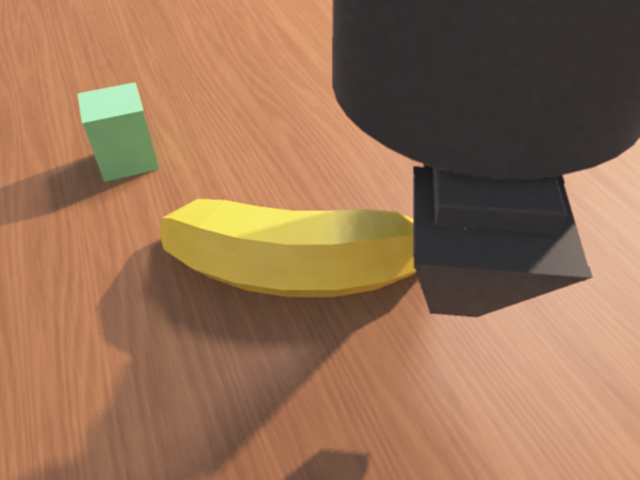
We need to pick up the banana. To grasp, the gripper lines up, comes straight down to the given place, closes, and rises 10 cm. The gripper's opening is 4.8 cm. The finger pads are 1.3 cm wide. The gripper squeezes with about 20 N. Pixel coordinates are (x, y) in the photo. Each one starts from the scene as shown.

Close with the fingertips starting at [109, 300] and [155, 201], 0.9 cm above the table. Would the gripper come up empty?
Yes.

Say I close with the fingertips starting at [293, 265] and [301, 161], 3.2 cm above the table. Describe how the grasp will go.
The fingers miss it, and close on air.

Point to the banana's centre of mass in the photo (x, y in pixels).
[292, 247]

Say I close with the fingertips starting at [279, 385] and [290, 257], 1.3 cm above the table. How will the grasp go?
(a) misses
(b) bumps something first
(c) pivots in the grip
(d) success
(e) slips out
b

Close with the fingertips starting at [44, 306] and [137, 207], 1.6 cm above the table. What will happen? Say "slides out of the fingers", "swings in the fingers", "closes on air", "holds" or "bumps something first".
closes on air

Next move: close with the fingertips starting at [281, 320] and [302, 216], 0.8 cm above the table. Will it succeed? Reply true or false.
true
